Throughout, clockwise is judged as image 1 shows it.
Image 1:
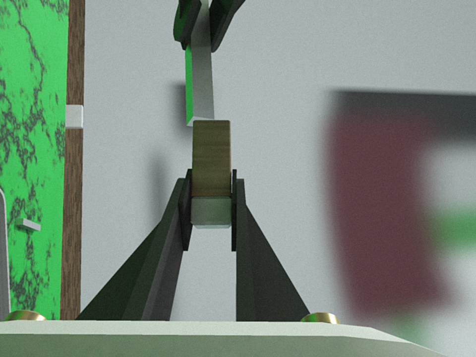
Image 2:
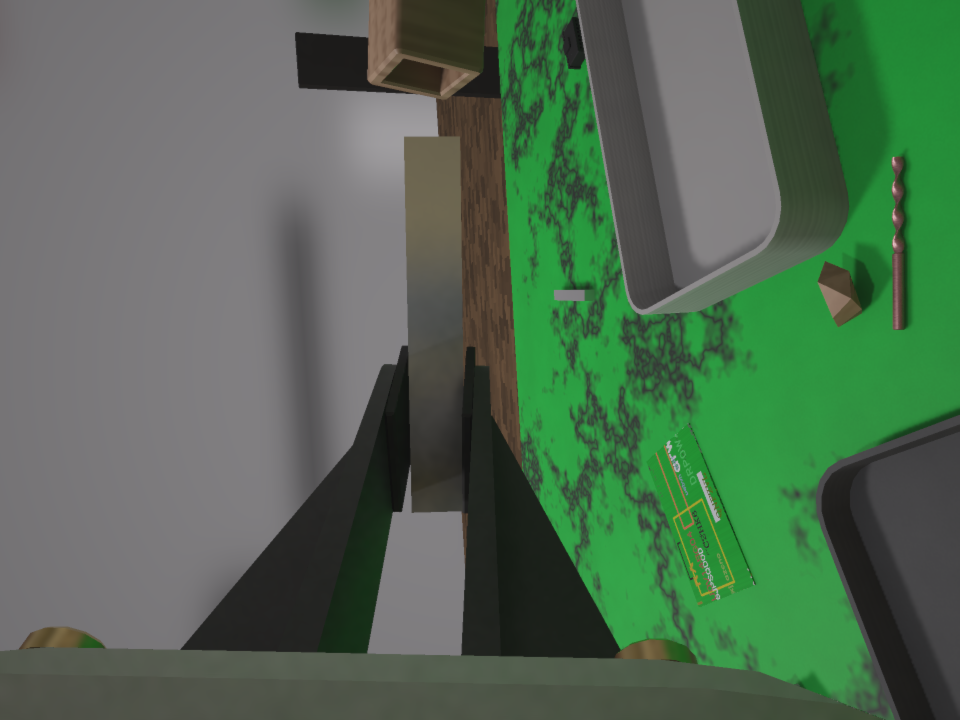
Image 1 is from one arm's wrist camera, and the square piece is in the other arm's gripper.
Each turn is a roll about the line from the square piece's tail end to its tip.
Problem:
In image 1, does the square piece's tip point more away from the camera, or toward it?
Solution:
toward
